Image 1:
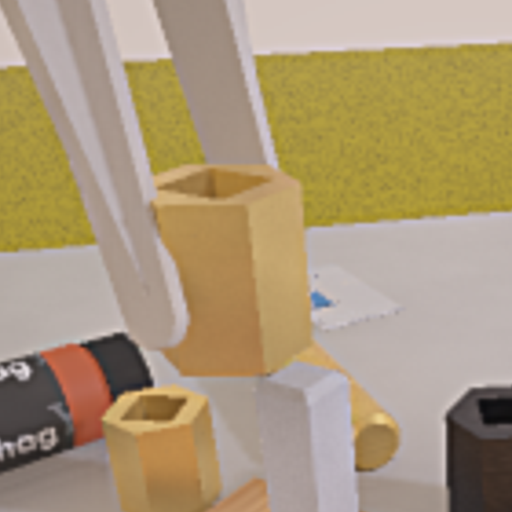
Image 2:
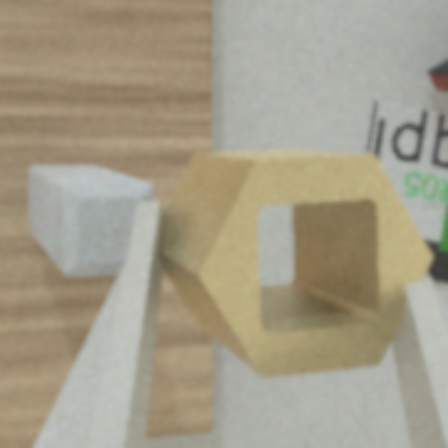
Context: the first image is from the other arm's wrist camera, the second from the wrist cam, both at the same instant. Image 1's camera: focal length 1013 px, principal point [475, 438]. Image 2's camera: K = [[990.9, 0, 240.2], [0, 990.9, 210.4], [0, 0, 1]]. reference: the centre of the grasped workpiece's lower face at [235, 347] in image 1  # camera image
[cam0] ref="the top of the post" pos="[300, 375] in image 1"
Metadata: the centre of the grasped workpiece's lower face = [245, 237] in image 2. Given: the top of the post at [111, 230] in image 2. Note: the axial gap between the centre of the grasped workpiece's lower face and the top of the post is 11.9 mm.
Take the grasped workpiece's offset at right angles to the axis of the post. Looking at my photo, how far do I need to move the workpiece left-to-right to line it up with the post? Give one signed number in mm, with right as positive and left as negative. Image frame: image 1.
+10.4 mm

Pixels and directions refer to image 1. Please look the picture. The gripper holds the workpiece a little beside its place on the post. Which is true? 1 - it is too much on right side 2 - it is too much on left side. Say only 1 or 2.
2

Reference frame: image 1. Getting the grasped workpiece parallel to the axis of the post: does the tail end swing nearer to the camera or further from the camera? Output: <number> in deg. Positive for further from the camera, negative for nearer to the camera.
0

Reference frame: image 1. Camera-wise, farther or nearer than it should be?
Nearer

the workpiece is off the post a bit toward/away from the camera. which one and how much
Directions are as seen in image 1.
toward, 11.3 mm

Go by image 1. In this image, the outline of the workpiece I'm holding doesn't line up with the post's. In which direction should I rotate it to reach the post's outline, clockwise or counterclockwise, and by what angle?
Clockwise, 2°.

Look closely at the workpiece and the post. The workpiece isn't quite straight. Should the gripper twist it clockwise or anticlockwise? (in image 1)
clockwise

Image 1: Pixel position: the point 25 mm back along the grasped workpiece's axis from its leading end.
[216, 197]

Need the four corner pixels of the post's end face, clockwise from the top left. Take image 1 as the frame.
[259, 380], [295, 358], [341, 369], [306, 393]

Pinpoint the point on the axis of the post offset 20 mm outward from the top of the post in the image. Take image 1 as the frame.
[289, 270]

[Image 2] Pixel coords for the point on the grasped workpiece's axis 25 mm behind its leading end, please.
[312, 263]

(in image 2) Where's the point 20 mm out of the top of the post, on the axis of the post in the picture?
[139, 249]

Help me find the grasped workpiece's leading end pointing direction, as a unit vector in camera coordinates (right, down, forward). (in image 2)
[-0.28, -0.08, 0.96]

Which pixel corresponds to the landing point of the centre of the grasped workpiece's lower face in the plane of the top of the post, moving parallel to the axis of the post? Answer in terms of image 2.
[220, 227]

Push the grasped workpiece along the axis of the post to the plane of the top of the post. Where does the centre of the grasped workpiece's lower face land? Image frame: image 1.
[244, 410]
